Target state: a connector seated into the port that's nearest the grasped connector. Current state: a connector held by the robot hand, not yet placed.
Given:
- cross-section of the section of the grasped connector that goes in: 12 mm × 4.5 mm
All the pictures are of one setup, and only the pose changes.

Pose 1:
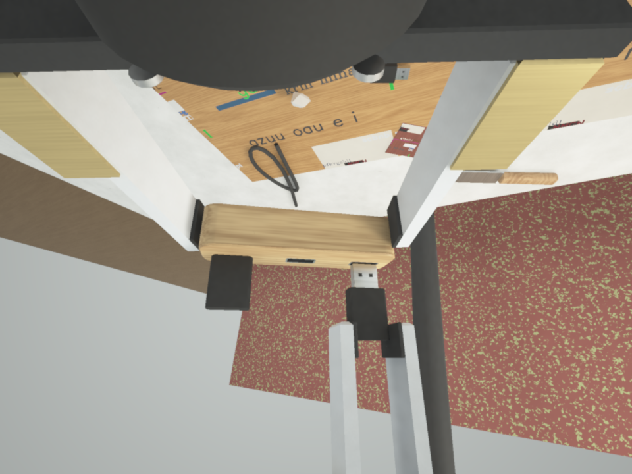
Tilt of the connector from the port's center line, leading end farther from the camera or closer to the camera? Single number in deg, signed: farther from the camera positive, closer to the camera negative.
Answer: 0
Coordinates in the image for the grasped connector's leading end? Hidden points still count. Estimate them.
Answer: (363, 265)
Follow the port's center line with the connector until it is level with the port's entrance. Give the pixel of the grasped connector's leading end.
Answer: (363, 264)

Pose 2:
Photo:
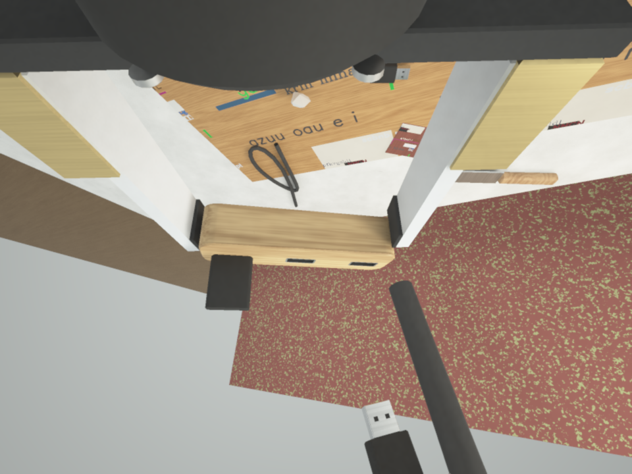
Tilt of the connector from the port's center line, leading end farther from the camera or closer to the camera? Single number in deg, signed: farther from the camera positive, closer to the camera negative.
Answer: 14
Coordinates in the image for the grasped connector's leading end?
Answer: (375, 403)
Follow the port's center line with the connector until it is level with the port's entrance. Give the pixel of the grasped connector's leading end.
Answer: (365, 267)
